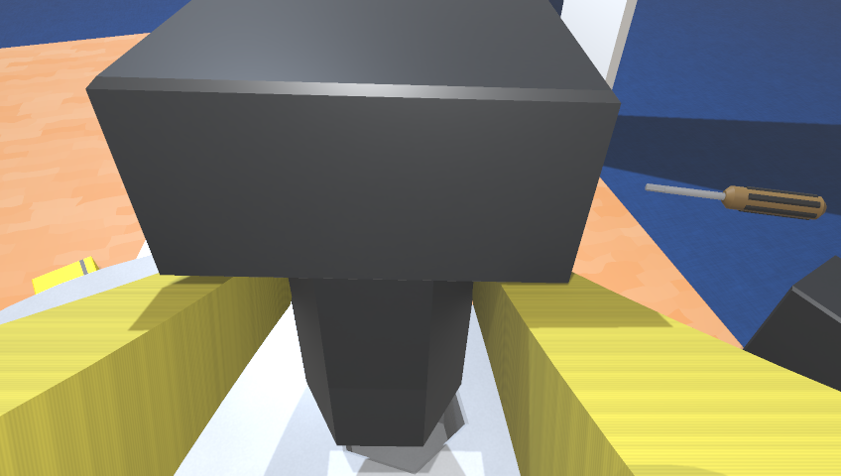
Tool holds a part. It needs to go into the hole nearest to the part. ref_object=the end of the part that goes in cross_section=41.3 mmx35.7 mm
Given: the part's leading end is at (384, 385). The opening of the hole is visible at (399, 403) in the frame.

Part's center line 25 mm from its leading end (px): (382, 322)
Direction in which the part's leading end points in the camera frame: [-0.03, 0.77, 0.63]
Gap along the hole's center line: 24 mm
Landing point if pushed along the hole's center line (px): (388, 426)

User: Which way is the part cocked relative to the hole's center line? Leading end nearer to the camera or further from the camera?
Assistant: Nearer

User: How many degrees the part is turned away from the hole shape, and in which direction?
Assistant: 17.2° counterclockwise

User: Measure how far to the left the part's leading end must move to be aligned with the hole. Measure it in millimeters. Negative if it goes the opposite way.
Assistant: -4

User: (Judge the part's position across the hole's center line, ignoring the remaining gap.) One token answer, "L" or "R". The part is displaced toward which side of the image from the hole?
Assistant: L

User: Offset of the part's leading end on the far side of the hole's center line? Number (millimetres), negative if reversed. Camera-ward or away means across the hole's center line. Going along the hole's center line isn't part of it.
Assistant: -7

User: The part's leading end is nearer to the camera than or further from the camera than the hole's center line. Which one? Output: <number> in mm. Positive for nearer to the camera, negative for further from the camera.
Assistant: 7

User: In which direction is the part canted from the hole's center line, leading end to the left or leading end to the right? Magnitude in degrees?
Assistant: Left, 2.4°
